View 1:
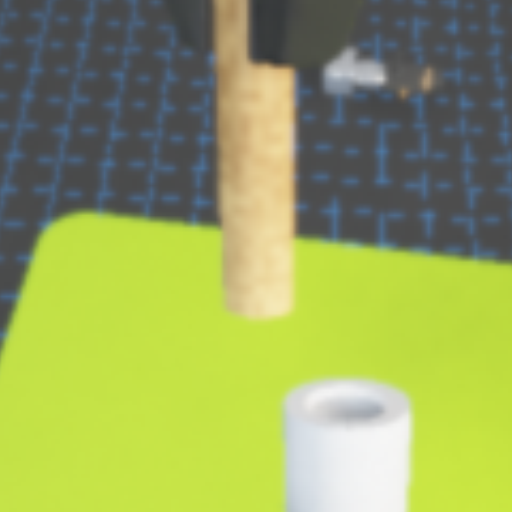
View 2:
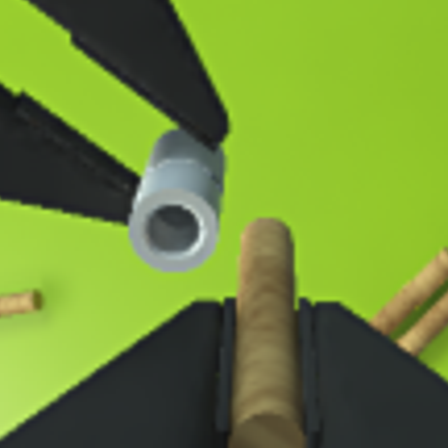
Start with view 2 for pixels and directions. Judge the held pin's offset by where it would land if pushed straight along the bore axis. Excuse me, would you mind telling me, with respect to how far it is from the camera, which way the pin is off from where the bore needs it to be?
Too near the camera
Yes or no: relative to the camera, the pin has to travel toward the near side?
No
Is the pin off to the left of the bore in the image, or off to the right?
It's off to the right.
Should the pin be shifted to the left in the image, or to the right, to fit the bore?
It should be shifted to the left.
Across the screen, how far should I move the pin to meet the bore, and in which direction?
11.7 mm to the left
